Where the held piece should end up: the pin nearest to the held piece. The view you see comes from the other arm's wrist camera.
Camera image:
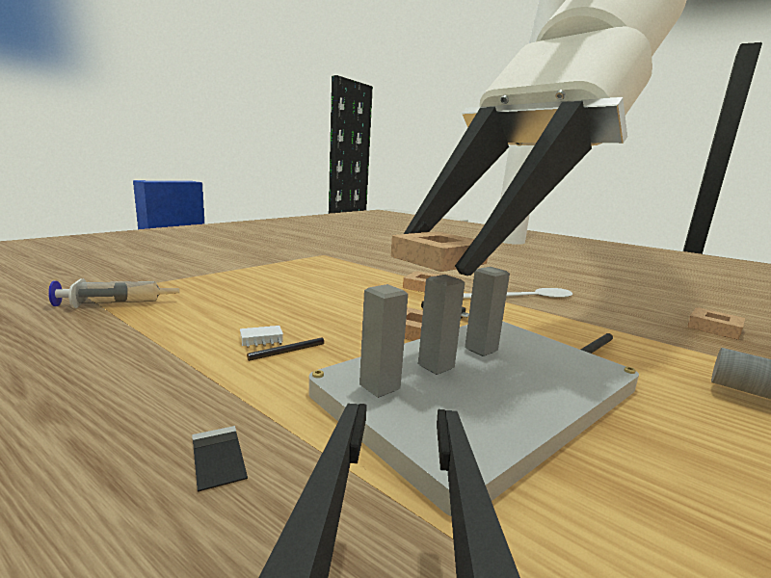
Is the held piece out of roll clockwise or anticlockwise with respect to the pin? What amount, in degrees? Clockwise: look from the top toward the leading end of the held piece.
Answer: 0 deg
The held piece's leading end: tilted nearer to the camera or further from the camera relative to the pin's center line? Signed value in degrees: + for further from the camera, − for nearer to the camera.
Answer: 0
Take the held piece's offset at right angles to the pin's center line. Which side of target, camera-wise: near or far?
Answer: Near.
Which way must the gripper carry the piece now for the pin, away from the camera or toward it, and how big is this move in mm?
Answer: Away from the camera, 7 mm.
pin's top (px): (445, 278)
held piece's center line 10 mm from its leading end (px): (440, 241)
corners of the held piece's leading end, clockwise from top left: (389, 256), (436, 250), (488, 264), (441, 272)
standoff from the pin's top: 11 mm
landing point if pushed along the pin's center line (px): (436, 280)
